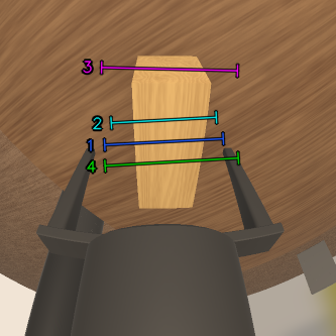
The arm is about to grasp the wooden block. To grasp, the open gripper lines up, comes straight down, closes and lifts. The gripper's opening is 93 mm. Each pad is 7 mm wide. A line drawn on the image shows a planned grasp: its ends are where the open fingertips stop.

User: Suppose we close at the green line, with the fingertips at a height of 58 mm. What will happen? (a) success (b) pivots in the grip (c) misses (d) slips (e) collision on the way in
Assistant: c
